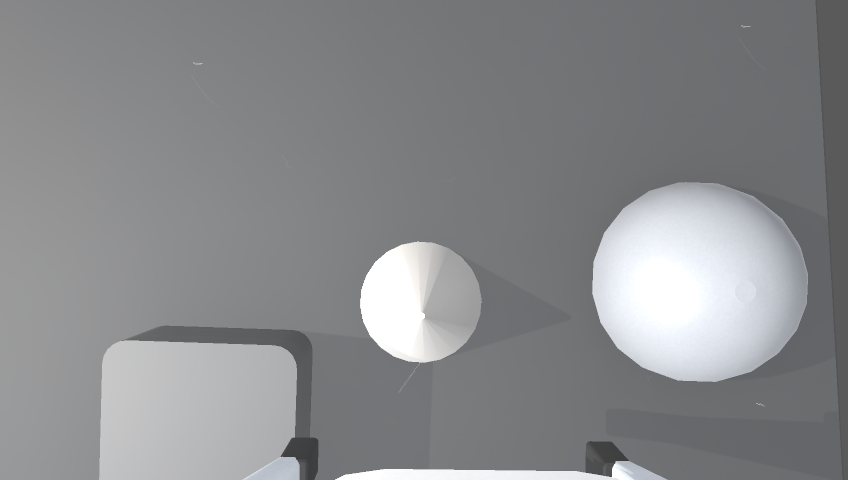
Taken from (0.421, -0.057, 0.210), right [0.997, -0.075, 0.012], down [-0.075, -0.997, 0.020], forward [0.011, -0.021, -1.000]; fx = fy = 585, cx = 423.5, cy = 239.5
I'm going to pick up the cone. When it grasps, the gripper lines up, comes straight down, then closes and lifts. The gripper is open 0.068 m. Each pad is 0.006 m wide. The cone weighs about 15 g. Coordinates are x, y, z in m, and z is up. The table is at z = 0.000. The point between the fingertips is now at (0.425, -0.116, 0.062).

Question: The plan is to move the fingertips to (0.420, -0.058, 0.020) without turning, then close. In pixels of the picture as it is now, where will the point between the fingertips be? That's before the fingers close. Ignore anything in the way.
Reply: (415, 229)

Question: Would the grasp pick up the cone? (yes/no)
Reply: no
